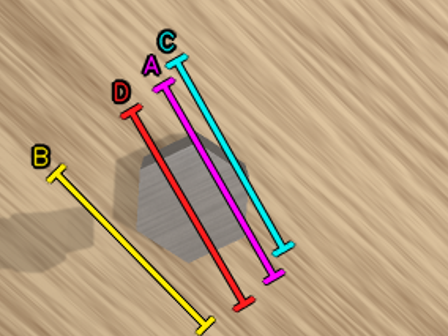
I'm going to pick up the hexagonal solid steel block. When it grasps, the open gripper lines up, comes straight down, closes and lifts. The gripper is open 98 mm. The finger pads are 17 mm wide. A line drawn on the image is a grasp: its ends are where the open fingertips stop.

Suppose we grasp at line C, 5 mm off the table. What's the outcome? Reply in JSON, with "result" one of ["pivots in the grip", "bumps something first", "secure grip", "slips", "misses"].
{"result": "slips"}
